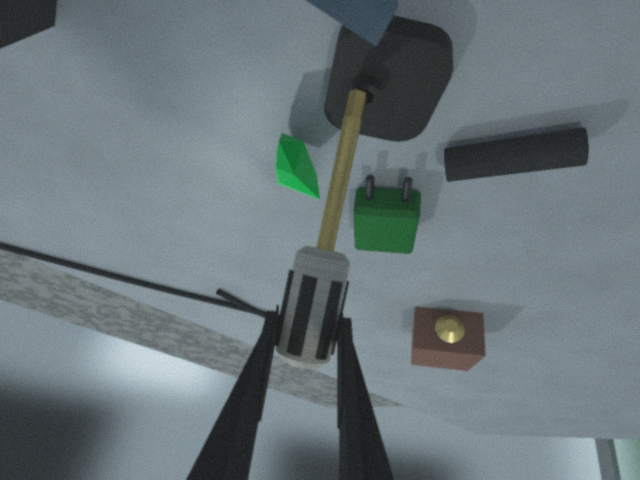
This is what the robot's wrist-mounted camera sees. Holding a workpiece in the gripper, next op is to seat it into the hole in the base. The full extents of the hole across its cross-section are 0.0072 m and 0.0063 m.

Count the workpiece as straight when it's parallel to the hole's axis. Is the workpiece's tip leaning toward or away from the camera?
It's leaning toward the camera.
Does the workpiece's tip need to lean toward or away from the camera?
It needs to lean away from the camera.
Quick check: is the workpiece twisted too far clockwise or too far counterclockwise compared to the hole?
counterclockwise
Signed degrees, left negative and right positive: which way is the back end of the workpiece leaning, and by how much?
-4°
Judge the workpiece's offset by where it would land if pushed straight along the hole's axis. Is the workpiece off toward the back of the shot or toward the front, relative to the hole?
Toward the front
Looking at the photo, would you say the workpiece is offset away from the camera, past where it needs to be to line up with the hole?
No
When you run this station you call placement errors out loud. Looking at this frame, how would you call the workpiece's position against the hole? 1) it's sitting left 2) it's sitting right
1
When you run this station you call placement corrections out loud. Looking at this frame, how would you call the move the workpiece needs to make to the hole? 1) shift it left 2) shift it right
2
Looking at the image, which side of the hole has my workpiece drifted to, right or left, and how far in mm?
Left, 2.8 mm
